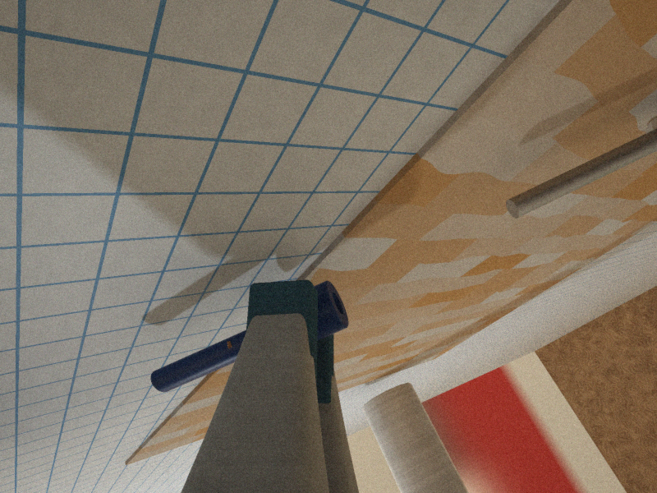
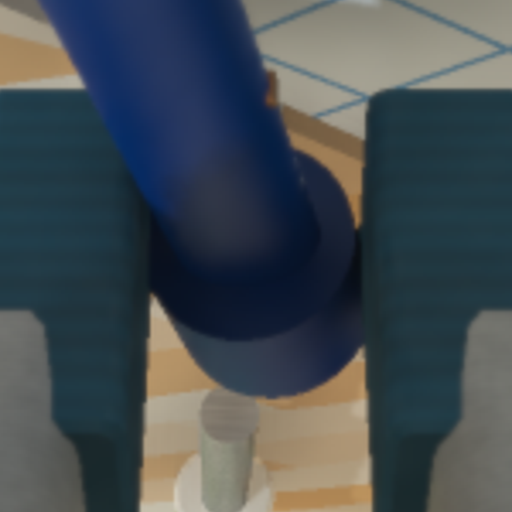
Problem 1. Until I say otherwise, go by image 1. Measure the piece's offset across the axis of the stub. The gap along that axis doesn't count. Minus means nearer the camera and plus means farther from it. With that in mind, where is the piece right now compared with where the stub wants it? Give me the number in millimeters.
-3.2 mm
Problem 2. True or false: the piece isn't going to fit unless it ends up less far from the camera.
False
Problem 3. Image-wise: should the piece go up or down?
Up
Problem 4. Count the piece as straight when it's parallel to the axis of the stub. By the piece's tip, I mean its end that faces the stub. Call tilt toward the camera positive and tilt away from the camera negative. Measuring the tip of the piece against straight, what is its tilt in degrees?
+13°
